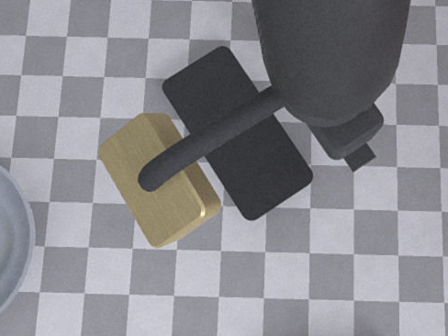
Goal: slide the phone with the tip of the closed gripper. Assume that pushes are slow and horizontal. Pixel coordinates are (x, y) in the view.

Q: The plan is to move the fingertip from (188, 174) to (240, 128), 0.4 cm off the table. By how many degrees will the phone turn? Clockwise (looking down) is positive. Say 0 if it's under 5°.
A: 0
